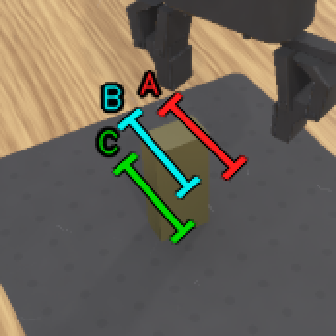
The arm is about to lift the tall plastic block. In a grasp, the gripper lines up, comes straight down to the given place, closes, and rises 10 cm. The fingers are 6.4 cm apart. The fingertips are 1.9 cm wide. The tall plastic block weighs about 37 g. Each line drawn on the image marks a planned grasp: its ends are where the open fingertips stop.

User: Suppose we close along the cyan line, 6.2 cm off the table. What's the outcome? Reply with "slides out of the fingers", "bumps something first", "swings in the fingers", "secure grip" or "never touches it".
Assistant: secure grip
